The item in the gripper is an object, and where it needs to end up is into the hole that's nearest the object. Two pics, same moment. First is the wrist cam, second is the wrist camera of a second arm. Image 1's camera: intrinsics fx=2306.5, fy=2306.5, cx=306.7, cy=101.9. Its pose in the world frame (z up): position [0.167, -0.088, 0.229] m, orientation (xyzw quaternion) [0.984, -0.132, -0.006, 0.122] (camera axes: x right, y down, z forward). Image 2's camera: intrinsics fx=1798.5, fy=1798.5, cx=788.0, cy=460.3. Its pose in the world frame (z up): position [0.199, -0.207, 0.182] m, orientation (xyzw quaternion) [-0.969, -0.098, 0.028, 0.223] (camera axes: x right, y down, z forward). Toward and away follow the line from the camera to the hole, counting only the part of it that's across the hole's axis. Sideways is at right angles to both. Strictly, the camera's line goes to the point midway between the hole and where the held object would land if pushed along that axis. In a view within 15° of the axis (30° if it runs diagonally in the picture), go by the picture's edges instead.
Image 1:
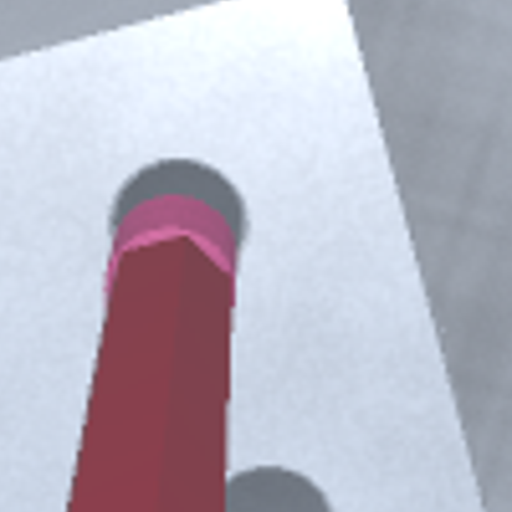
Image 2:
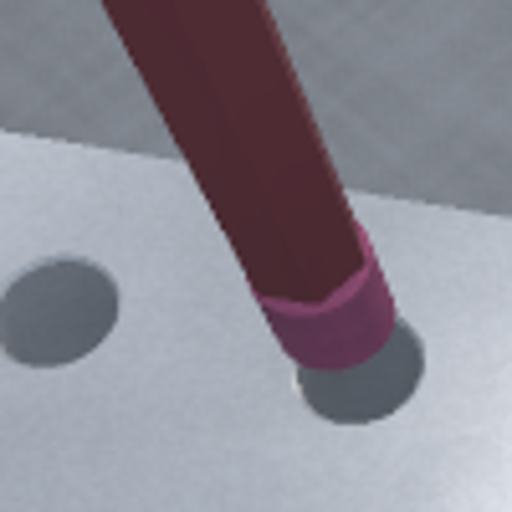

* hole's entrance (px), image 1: x=178, y=226
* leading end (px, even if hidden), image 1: x=174, y=251
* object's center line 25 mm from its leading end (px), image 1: x=161, y=360
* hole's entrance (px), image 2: x=358, y=365
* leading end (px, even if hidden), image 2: x=338, y=324
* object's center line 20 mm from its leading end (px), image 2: x=274, y=187
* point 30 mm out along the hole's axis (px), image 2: x=265, y=165
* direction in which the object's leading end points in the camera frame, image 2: [0.01, 0.44, 0.90]
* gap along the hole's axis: 7 mm
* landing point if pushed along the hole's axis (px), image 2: x=357, y=365
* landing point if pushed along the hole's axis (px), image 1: x=177, y=226
